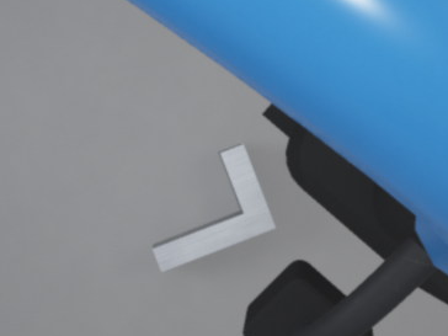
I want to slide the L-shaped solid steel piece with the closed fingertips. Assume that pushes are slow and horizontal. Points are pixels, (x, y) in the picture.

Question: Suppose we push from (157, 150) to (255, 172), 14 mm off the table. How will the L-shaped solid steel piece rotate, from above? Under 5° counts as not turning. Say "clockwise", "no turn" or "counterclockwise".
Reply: clockwise

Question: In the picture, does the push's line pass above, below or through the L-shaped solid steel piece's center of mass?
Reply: Above it

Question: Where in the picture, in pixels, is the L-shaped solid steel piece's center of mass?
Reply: (223, 216)

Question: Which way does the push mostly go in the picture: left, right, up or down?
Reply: right
